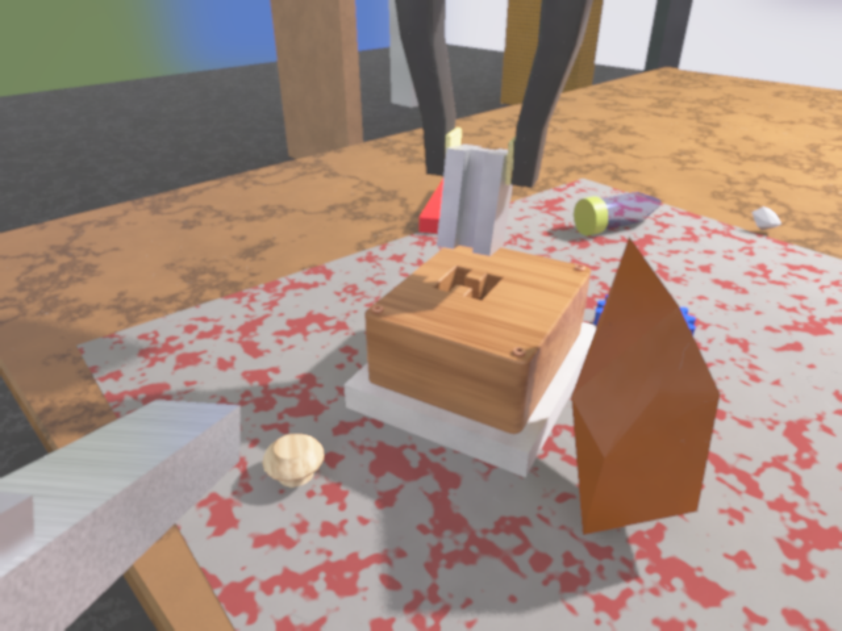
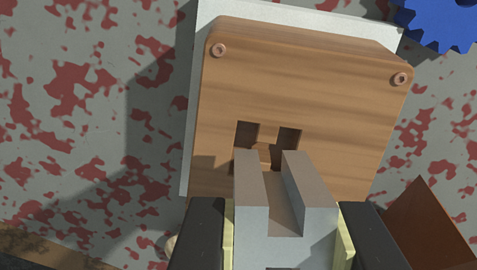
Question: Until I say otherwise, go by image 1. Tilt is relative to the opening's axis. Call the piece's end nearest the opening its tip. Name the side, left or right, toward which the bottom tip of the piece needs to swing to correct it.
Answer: right
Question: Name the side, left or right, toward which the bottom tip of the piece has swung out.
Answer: left
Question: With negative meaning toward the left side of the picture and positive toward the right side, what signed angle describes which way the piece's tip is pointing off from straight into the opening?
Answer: -4.4°
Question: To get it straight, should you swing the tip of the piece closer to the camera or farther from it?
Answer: farther
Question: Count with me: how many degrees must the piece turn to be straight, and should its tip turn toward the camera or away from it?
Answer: 10.5 degrees, away from the camera.
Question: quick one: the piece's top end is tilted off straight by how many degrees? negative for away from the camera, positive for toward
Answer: -10.5°
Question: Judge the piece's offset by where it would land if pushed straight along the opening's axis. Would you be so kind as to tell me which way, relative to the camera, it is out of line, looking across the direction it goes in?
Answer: Toward the camera
